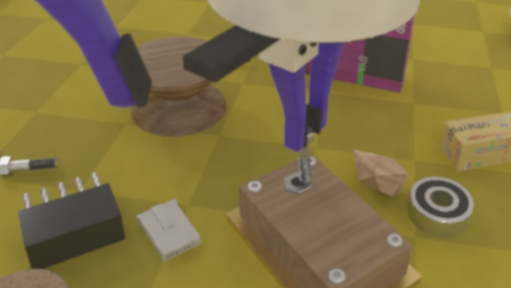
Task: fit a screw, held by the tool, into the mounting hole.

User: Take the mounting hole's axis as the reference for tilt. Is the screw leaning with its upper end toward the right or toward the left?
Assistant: Its upper end is leaning toward the left.

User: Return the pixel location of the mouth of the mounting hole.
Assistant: [297, 181]

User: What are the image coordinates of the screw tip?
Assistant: [305, 178]

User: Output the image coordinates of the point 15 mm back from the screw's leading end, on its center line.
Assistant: [304, 153]

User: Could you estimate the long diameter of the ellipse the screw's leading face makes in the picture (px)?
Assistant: 12 px

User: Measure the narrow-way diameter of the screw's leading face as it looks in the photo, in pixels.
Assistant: 8 px

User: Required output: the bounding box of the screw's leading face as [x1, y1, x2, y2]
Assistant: [299, 174, 311, 182]

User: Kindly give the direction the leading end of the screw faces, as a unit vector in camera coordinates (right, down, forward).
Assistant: [0.03, 0.88, 0.47]

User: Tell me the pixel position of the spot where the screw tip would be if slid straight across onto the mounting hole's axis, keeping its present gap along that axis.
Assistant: [297, 181]

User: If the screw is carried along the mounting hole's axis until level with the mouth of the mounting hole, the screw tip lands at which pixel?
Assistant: [305, 179]
